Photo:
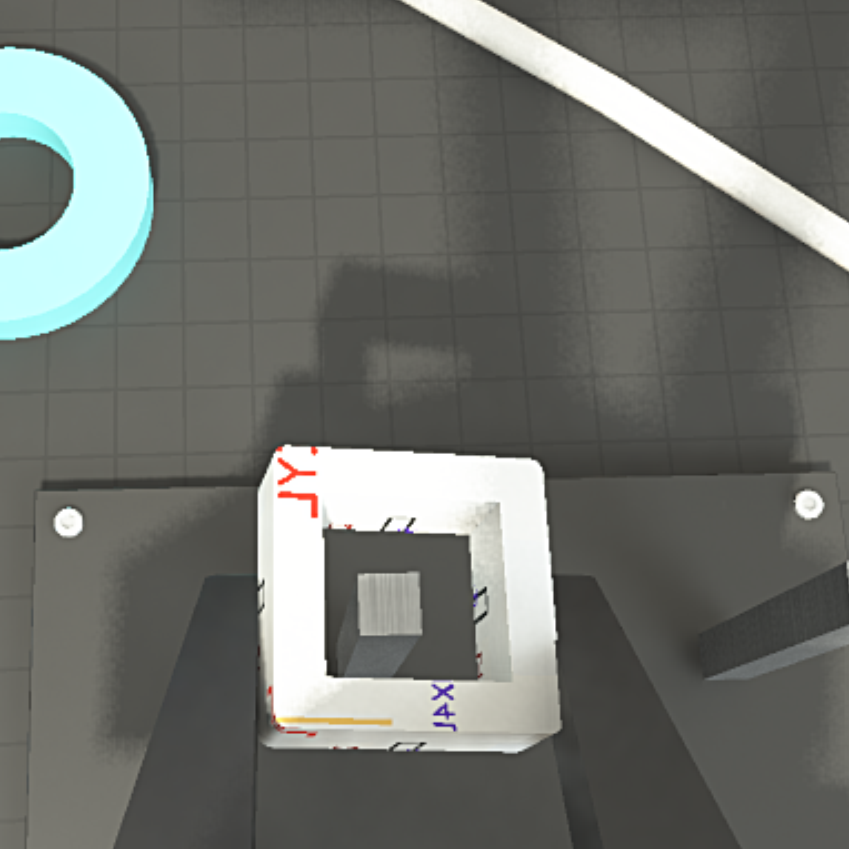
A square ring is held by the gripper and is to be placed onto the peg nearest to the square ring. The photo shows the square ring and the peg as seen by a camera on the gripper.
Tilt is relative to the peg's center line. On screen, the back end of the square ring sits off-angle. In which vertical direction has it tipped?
Up

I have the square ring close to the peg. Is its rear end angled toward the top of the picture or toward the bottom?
Top

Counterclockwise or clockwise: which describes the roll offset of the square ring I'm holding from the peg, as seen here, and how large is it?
Clockwise, 2°.

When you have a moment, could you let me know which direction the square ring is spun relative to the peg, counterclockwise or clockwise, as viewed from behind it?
Clockwise

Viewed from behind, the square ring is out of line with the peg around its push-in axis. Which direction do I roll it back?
Counterclockwise

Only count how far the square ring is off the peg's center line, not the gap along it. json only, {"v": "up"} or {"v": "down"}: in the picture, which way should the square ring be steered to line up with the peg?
{"v": "up"}

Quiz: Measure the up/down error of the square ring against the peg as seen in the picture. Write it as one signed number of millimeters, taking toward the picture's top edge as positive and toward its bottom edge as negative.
-2.4 mm

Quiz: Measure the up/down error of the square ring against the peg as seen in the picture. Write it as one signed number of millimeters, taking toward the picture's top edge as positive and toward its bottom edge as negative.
-2.4 mm

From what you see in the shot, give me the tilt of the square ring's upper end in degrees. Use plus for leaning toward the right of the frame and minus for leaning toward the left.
9°
